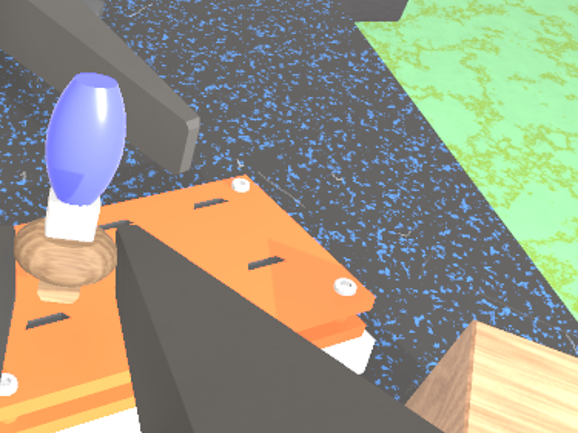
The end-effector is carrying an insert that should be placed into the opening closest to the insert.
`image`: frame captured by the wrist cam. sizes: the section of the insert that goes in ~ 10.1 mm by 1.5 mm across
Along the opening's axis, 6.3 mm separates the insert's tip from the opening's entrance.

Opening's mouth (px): (46, 320)
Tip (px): (56, 300)
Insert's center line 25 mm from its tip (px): (72, 215)
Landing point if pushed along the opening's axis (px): (56, 319)

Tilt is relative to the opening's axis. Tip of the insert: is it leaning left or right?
Left.

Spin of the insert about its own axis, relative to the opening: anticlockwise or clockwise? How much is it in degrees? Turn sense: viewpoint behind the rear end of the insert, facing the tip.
21° clockwise

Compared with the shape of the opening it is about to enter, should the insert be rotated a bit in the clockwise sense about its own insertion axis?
No

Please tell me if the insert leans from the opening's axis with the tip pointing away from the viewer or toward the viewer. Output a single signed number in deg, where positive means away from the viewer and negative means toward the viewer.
-3
